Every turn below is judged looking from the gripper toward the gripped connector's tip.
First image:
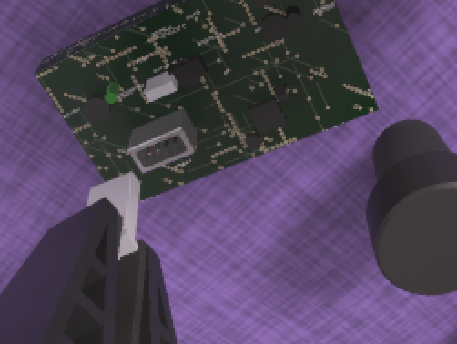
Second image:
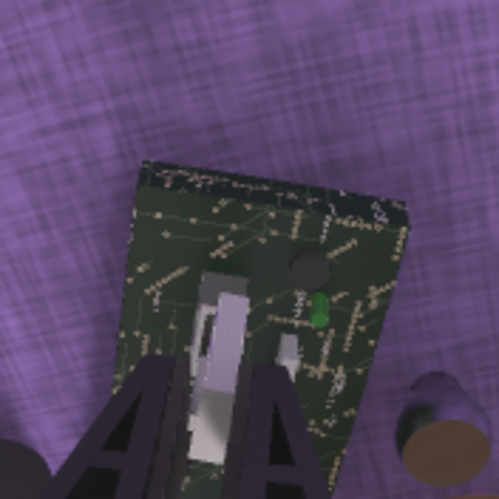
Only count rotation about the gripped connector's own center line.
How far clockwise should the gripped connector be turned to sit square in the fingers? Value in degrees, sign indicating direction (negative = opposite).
-8.1
